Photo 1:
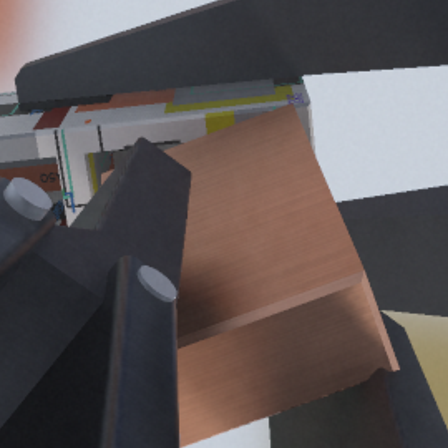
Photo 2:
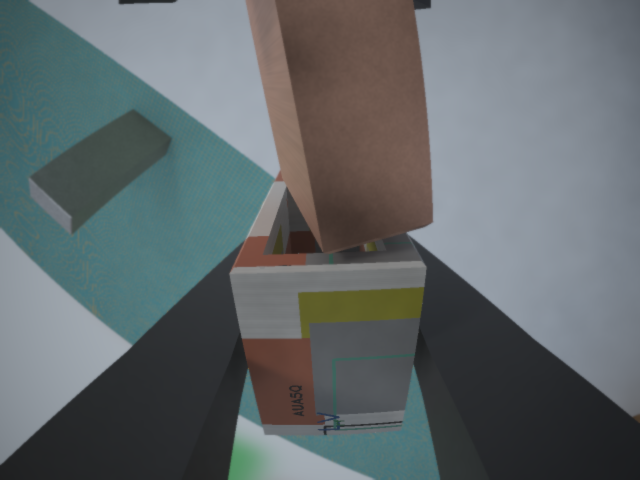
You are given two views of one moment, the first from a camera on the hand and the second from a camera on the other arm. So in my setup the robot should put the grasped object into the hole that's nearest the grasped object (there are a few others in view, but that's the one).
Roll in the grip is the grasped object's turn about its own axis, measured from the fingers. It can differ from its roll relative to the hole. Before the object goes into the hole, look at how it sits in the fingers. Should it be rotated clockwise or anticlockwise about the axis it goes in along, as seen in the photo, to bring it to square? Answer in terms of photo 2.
It should be rotated anticlockwise.

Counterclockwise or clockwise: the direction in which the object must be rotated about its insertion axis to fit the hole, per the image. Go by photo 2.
clockwise

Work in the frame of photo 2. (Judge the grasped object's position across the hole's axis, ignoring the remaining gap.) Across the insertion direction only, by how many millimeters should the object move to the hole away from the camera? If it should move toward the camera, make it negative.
+4.1 mm

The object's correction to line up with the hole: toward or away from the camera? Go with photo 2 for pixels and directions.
Away

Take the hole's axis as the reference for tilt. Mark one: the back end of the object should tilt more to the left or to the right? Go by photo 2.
right

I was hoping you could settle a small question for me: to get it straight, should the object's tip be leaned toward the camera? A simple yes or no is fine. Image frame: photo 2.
Yes

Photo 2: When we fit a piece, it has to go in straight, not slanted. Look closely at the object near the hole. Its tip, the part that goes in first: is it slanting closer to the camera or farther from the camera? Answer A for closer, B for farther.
B

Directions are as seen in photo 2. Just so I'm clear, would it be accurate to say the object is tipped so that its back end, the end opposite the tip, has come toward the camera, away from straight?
Yes

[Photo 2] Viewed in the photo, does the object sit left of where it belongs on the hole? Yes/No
No

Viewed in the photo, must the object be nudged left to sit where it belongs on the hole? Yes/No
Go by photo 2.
Yes

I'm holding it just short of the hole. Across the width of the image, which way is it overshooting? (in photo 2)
To the right.
